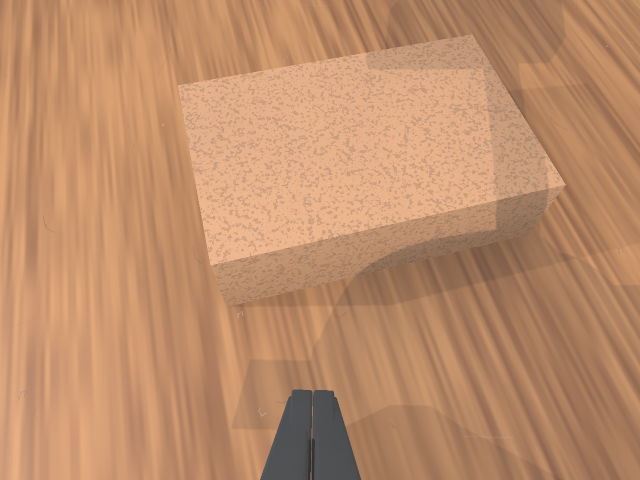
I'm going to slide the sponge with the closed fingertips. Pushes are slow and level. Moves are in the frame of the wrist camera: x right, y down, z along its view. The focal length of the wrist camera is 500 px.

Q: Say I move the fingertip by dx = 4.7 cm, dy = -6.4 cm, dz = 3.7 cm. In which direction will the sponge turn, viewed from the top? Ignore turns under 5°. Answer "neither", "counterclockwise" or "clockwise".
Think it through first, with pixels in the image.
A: The push goes from (312, 420) to (448, 199).
In the image, it goes mostly up.
The center of mass is at (357, 161). Projected to the push's height, it's at (355, 173).
The push's line passes right of the center of mass.
Pushing up, right of the center of mass, turns it counterclockwise.
Answer: counterclockwise

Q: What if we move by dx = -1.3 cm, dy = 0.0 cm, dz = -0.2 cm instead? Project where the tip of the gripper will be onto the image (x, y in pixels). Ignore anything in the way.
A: (262, 421)
